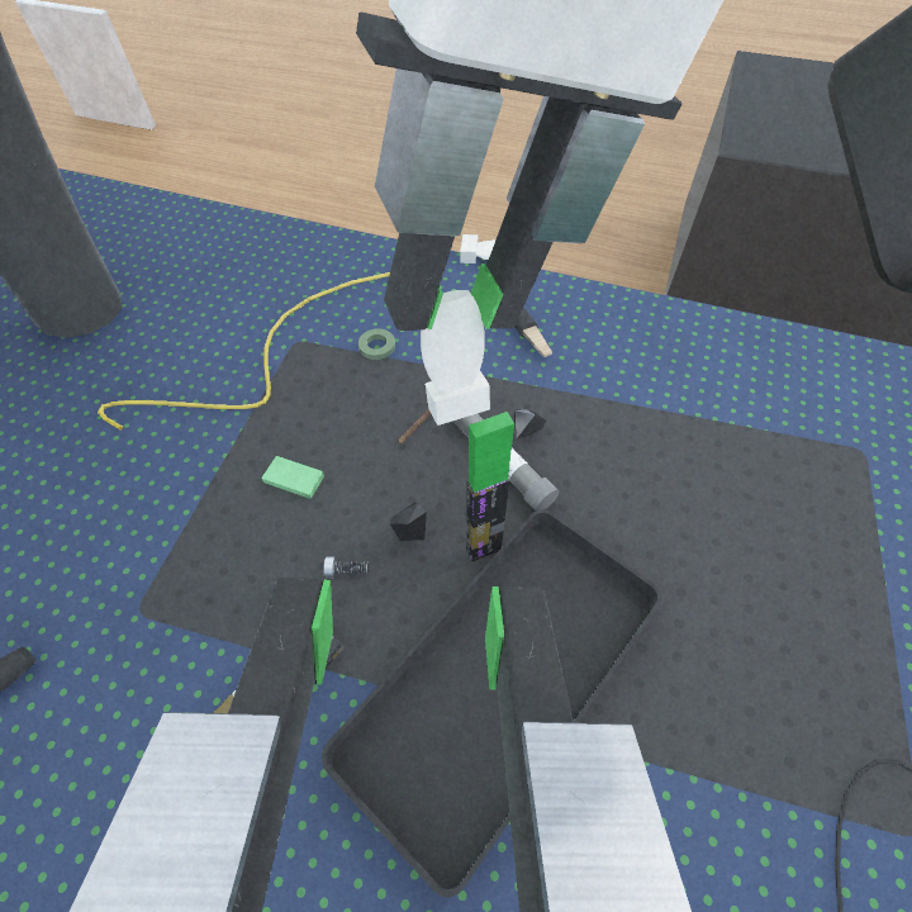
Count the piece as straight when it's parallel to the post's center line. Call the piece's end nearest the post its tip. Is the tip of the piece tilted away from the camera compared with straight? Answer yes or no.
no
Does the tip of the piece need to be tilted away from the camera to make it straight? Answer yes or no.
yes
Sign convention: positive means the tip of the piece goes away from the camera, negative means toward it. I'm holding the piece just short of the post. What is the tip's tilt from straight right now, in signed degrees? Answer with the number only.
-9
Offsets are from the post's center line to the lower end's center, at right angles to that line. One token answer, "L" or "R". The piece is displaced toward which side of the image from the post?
L
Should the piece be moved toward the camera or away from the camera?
toward the camera
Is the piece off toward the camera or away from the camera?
away from the camera
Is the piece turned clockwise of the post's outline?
Yes.
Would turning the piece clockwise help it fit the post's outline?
No.
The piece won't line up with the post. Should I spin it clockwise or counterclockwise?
Spin it 3° counterclockwise.
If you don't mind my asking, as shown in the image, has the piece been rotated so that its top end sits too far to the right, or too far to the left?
Its top end sits 4° too far to the left.
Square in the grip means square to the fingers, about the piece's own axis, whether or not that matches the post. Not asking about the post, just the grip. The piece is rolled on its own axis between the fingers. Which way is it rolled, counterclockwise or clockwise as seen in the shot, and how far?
Clockwise, 3°
